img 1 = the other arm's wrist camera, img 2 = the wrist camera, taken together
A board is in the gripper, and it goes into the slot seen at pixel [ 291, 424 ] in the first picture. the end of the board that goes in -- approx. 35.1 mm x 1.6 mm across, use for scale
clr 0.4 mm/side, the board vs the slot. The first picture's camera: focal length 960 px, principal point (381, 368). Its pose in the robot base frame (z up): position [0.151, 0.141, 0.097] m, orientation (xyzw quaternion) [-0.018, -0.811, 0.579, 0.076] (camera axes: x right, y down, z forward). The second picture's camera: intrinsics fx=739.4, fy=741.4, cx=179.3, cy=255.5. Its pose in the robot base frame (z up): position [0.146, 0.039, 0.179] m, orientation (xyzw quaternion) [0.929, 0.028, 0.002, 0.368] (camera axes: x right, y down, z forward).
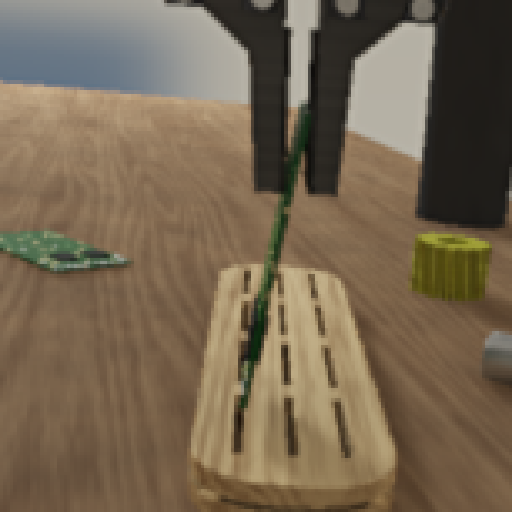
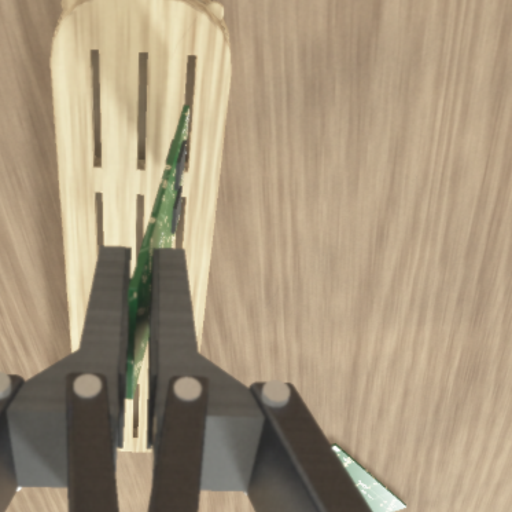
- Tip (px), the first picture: (244, 382)
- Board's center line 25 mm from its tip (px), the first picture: (266, 284)
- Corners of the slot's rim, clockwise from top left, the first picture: (284, 397), (293, 397), (298, 456), (288, 455)
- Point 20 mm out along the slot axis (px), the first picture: (297, 343)
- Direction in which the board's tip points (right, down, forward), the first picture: [-0.24, 0.92, 0.29]
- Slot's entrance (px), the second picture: (142, 114)
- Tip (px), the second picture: (182, 161)
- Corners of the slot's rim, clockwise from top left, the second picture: (138, 52), (148, 53), (144, 169), (136, 169)
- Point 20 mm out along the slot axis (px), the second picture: (137, 159)
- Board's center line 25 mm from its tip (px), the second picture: (165, 220)
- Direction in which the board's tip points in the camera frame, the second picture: [0.16, -0.67, 0.73]
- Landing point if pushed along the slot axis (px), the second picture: (182, 148)
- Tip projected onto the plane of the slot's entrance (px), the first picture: (243, 406)

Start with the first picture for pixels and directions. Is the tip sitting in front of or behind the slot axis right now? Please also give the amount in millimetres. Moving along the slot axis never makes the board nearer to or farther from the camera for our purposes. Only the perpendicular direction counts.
10 mm behind

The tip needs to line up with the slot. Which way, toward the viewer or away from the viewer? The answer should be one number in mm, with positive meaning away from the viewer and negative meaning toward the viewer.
-10

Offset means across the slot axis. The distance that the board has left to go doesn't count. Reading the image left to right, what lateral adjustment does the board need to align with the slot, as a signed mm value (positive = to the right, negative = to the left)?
+12 mm

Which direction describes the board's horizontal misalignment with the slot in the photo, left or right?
Left

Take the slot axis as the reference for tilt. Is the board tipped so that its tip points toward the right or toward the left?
Its tip points toward the left.

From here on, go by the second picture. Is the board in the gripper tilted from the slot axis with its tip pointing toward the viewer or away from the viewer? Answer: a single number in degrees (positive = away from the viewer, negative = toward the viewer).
0.0
